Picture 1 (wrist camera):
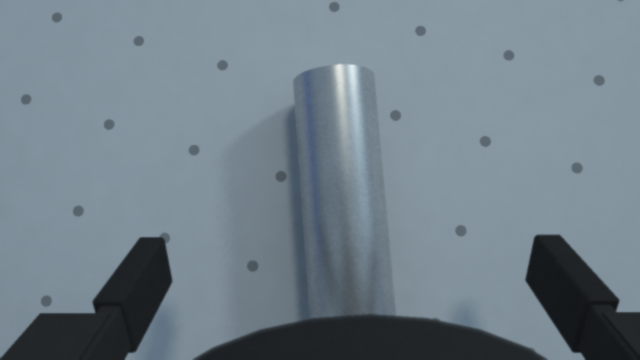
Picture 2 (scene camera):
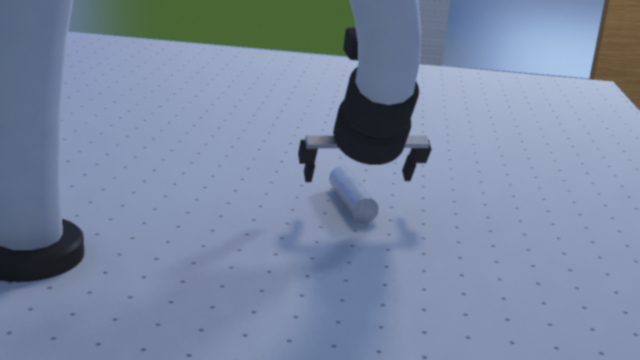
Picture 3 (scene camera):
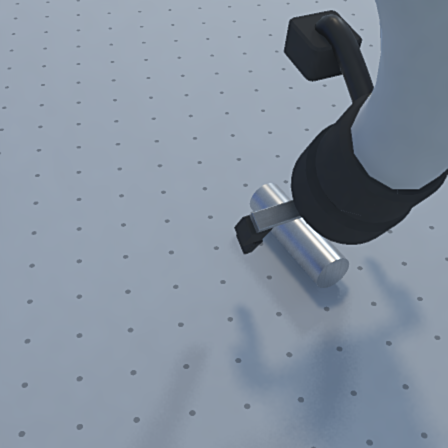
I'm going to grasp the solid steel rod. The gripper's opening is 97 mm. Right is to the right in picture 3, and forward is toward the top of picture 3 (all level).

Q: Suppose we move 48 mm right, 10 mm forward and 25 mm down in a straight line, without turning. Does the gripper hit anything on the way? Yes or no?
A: Yes
